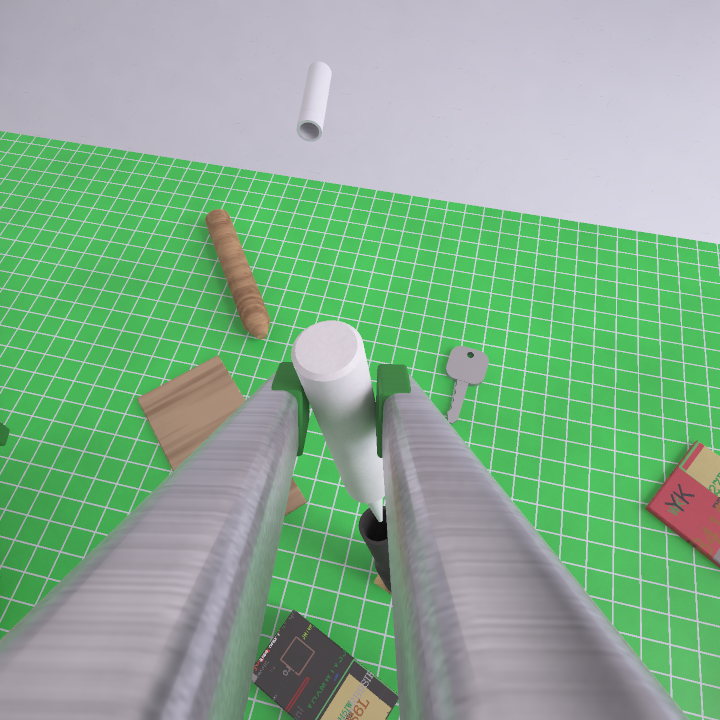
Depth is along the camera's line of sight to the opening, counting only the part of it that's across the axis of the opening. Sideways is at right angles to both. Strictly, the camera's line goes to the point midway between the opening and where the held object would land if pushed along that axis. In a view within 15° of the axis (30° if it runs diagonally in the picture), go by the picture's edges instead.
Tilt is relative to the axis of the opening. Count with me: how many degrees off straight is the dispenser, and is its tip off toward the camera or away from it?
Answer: 3 degrees, away from the camera.
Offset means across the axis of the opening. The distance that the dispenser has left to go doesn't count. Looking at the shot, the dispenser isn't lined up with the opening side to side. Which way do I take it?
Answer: Left
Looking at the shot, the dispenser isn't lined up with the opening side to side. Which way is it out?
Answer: Right
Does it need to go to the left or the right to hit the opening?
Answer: left
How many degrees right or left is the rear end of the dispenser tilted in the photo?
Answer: 2° right.
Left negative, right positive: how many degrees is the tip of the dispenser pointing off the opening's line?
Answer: -2°
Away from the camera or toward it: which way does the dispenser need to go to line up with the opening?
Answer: away
